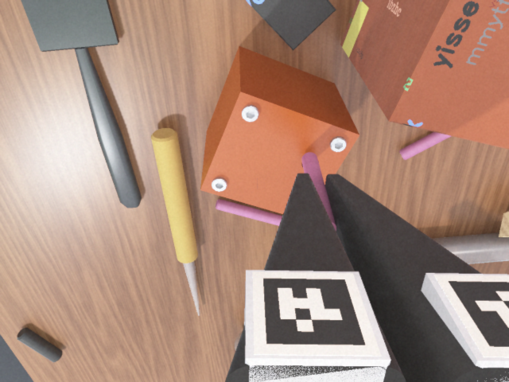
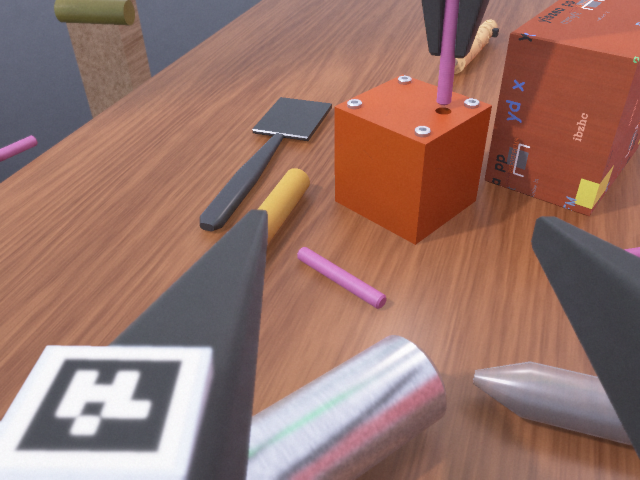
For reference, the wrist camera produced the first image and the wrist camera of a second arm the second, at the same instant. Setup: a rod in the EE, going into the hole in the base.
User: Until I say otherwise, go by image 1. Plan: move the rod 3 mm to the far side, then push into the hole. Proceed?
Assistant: No. Tilt the rod's rear end 3 degrees to the far side, pivoting on its tip. Then make that move, and push it straight in.

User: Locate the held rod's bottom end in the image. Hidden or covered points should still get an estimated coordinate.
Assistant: (309, 158)

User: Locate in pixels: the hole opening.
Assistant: (310, 163)

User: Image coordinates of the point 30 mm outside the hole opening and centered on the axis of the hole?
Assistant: (325, 219)

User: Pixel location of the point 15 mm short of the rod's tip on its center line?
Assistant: (314, 181)

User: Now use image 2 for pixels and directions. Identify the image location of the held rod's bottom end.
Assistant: (443, 103)

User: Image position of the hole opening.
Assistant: (443, 110)

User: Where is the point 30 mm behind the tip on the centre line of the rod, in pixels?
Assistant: (451, 21)

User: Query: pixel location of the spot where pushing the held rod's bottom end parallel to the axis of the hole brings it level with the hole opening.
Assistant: (443, 107)

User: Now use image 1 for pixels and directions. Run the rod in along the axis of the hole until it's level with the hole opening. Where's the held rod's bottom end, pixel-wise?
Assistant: (308, 155)
